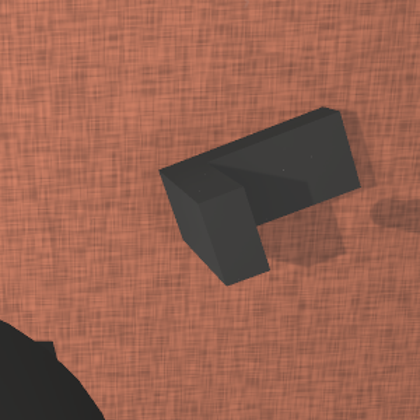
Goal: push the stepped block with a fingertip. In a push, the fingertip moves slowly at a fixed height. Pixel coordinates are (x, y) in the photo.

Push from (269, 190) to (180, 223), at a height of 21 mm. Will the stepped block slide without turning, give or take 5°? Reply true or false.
true
